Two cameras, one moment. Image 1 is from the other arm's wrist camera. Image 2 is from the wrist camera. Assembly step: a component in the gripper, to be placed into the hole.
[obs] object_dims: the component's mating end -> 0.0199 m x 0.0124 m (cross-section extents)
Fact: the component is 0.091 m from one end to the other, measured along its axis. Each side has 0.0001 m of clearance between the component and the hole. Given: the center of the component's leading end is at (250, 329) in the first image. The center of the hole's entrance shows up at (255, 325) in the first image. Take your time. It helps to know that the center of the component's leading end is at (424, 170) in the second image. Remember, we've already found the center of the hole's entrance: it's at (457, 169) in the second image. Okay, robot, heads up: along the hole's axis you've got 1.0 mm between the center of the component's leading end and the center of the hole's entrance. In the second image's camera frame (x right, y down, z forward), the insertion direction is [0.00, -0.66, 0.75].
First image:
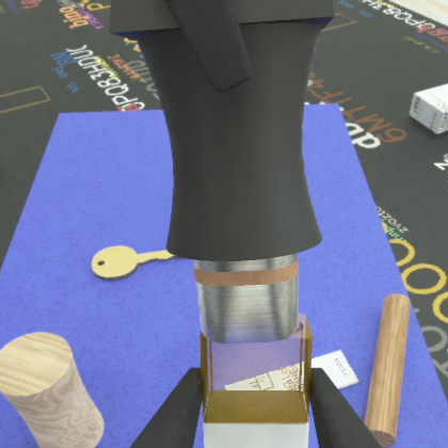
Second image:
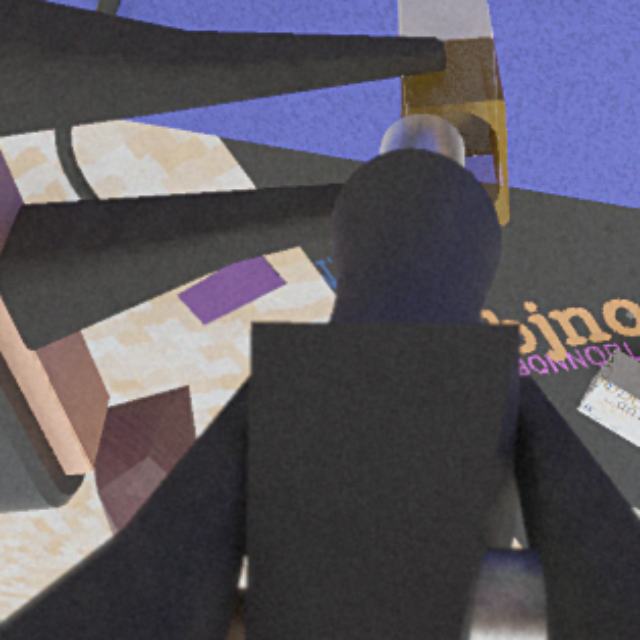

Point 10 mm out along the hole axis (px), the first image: (255, 280)
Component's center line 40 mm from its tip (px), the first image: (234, 118)
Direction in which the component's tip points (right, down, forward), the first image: [0.06, 0.90, 0.43]
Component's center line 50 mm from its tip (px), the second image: (395, 413)
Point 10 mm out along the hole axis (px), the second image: (461, 209)
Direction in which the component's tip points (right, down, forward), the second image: [0.09, -0.62, 0.78]
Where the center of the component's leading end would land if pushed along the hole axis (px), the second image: (424, 166)
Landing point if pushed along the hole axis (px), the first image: (250, 333)
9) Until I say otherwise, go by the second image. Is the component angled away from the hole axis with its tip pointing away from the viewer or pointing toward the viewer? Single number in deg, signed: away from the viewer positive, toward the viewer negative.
3
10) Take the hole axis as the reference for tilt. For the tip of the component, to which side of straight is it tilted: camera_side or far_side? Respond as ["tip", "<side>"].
["tip", "far_side"]
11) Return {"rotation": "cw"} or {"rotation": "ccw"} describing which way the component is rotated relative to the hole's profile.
{"rotation": "cw"}
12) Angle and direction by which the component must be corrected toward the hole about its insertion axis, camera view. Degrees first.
2° counterclockwise
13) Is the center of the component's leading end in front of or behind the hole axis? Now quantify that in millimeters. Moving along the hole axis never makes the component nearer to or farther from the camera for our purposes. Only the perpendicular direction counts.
In front, 1.1 mm
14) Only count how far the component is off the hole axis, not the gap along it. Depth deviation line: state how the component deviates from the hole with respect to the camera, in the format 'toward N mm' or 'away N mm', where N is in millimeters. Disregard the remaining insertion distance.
toward 1.1 mm
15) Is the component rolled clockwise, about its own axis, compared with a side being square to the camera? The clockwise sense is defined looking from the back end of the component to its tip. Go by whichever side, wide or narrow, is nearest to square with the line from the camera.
No
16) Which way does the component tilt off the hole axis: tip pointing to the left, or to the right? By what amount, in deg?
Right, 5°
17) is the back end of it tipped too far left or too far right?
left
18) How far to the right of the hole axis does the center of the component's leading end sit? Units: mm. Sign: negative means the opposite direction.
-4.9
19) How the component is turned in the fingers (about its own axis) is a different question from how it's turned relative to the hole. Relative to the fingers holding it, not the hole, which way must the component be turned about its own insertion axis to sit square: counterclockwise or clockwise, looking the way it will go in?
Clockwise
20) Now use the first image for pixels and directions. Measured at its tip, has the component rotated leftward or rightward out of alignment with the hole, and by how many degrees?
Rightward, 4°
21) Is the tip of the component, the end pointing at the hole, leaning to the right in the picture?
Yes
